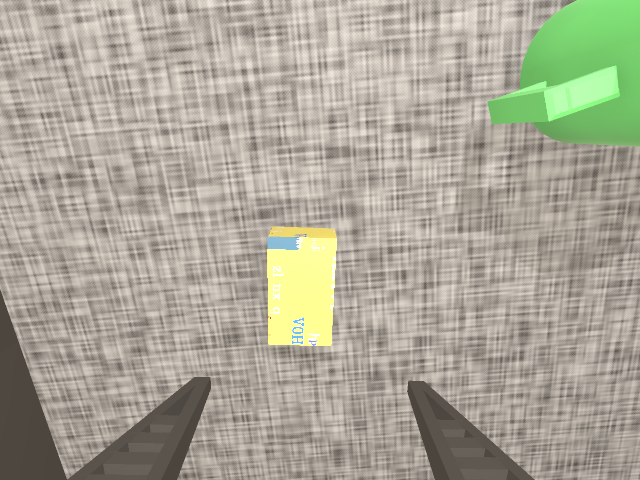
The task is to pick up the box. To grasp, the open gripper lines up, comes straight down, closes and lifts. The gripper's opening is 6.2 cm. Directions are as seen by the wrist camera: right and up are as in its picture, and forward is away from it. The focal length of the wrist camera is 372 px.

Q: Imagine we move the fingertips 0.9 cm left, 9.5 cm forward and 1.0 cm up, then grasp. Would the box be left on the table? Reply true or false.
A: true

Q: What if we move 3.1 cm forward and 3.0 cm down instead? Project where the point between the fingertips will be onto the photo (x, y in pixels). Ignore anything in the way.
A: [311, 430]

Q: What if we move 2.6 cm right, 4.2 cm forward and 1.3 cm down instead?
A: [373, 375]

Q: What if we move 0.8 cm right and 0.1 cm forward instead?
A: [333, 382]

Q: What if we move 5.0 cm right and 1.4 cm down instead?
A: [468, 430]

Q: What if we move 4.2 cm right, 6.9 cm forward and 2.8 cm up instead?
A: [397, 274]

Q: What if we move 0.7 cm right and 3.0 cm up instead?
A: [330, 288]
